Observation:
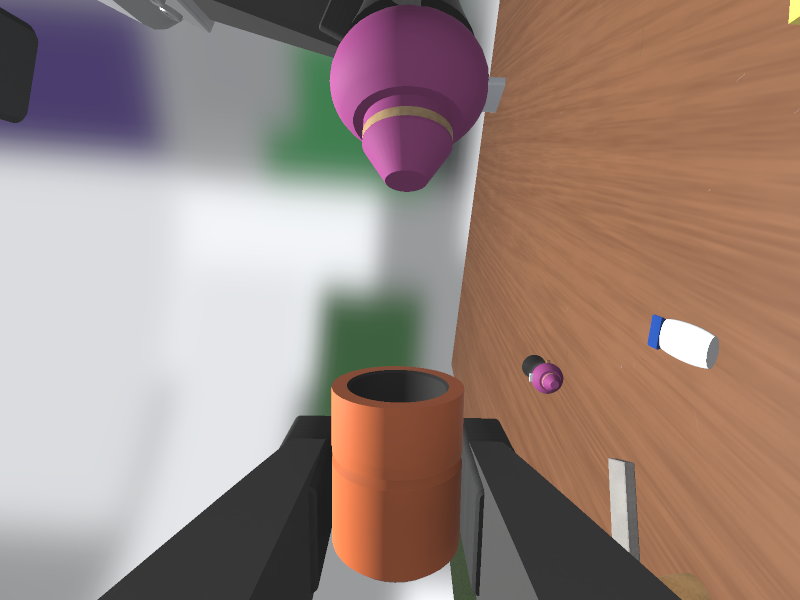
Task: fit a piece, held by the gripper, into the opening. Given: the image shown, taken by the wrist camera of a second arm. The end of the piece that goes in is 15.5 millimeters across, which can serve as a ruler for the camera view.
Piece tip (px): (406, 181)
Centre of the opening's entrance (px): (397, 384)
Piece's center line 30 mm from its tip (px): (410, 34)
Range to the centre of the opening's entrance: 7.9 cm
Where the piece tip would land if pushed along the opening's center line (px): (402, 388)
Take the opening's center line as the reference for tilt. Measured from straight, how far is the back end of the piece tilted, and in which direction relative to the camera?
20°, away from the camera
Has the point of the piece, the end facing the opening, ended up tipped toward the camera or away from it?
Toward the camera
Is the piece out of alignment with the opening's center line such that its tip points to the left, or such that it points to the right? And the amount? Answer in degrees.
Left, 1°
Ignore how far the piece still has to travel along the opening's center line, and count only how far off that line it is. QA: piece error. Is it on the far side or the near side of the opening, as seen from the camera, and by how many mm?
Near side, 2.2 mm
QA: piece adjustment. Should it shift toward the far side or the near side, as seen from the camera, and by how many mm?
Far side, 2.2 mm
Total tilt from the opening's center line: 20°
